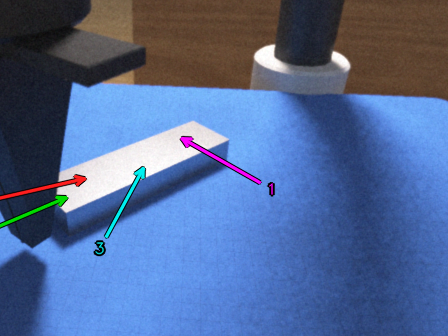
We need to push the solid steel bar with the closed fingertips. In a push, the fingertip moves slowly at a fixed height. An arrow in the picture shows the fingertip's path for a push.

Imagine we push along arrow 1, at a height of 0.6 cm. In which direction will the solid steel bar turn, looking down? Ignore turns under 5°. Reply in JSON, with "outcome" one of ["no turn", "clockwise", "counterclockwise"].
{"outcome": "counterclockwise"}

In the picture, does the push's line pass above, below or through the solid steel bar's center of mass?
Above it

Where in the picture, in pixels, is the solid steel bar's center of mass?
[140, 170]

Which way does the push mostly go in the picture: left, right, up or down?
left

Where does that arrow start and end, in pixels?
From [259, 182] to [182, 138]
